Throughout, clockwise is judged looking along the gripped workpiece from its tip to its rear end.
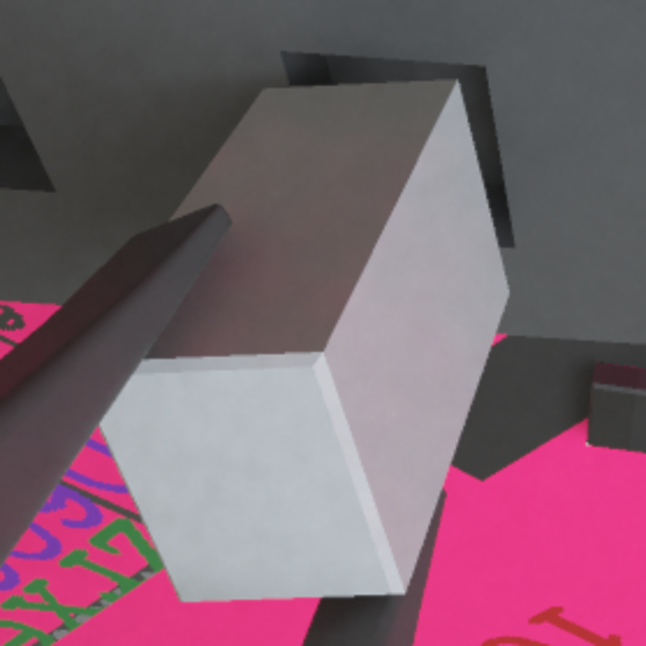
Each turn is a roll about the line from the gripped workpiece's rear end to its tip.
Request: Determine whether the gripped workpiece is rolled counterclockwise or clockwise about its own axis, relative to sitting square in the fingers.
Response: Counterclockwise
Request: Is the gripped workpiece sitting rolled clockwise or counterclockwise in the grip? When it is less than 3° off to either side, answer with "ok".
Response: Counterclockwise
